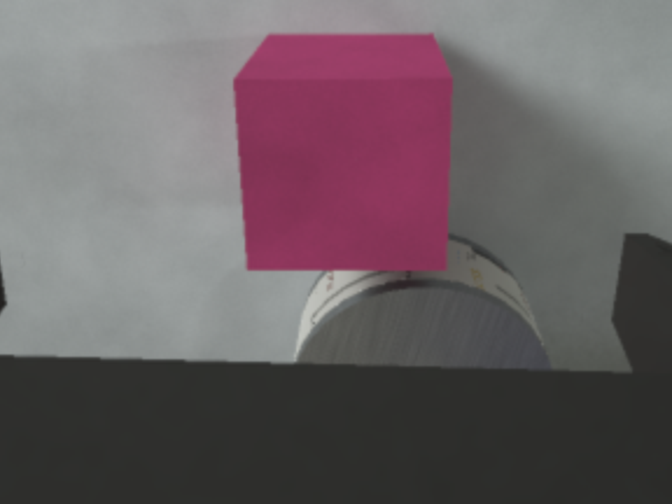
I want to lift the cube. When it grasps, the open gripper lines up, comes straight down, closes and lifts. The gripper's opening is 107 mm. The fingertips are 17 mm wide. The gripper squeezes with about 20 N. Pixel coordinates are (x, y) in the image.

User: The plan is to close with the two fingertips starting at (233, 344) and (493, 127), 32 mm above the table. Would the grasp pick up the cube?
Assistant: No.
